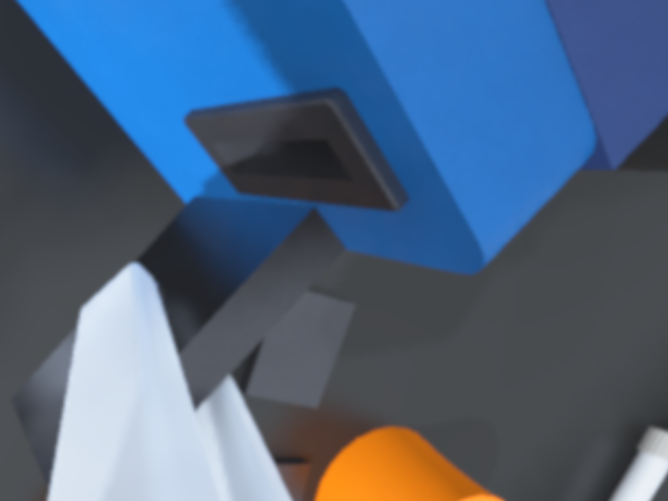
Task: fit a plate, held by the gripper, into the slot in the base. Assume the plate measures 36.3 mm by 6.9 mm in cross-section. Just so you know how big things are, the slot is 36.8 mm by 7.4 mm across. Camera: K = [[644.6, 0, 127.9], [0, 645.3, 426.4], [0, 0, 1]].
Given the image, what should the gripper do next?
Move the plate 4.4 mm left and 15.3 mm farther from the camera. Then guide it straight in.
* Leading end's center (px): (258, 217)
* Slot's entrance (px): (272, 159)
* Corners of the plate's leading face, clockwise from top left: (194, 195), (315, 205), (347, 247), (220, 225)
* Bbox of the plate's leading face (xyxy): [194, 195, 347, 247]
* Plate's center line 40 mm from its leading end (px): (70, 423)
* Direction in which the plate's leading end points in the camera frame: [0.67, -0.73, -0.07]
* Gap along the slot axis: 12.8 mm
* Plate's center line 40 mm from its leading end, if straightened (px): (68, 421)
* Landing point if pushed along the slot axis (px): (321, 149)
